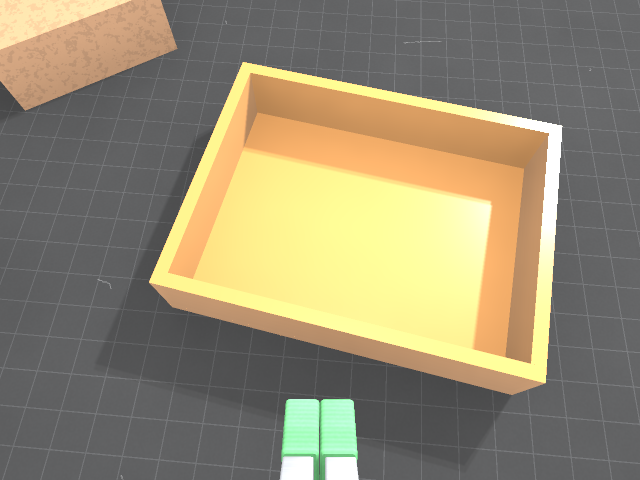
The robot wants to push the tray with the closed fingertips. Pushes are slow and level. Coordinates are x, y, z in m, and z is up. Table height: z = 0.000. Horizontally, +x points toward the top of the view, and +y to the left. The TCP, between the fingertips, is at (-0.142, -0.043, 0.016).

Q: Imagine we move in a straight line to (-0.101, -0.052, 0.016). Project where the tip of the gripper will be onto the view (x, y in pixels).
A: (348, 280)

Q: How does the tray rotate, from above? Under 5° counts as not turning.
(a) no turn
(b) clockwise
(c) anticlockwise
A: a

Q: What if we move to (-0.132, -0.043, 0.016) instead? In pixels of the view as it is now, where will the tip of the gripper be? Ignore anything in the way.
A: (319, 388)
